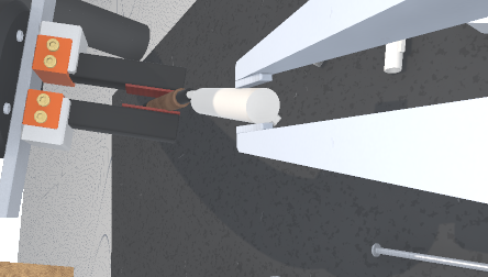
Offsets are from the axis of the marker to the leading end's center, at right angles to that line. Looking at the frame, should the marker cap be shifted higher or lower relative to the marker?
Higher
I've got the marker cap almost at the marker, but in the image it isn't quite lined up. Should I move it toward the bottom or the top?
top
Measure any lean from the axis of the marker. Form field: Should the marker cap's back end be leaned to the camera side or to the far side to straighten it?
The back end should be leaned 8.6° to the far side.
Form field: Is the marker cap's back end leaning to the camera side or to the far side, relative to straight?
The back end leans 8.6° to the camera side.
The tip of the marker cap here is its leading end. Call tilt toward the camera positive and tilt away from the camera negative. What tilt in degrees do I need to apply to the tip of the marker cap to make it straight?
+8.6°
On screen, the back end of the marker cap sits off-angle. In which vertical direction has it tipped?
Down
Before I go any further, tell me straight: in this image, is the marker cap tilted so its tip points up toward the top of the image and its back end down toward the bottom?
Yes
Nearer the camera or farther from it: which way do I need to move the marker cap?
Nearer the camera.
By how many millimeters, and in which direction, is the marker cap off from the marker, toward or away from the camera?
0.8 mm away from the camera
